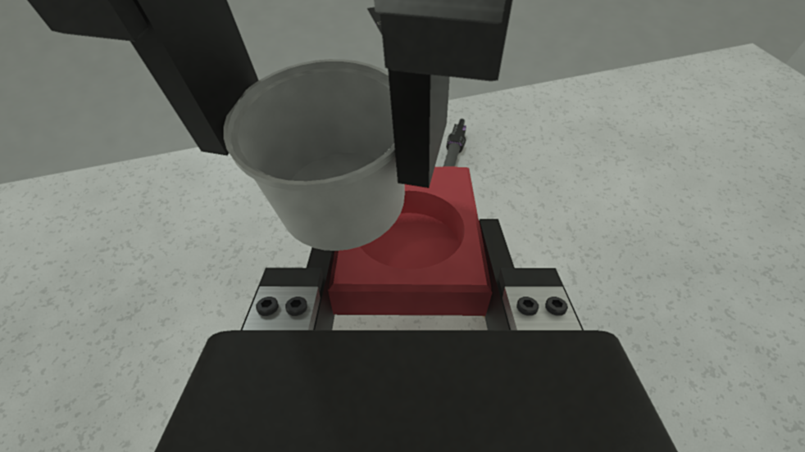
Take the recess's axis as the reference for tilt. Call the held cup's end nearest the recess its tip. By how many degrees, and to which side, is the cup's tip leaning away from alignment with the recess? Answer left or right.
4 degrees, right
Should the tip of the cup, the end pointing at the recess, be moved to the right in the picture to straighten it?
No
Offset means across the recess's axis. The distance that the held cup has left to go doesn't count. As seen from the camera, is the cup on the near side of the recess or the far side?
near
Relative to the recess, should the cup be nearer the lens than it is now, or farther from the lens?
Farther
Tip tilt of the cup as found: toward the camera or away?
As found, the tip is tilted 10° away from the camera.
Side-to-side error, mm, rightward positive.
-22.0 mm
